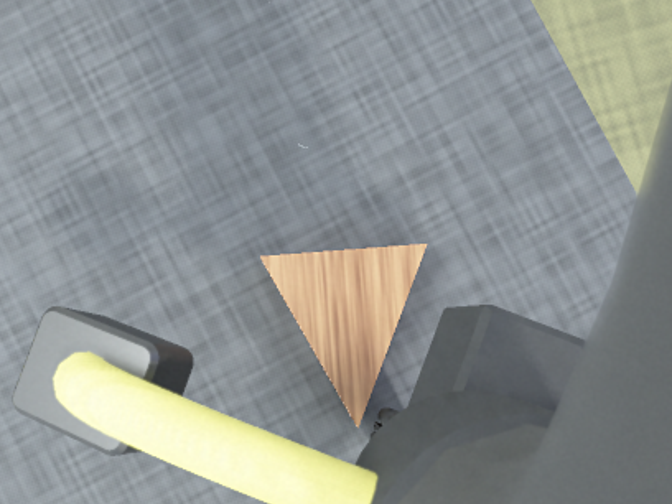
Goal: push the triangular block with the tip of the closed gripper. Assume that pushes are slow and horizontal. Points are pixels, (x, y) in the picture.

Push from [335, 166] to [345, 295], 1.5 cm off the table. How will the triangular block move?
It slides along with almost no turn.
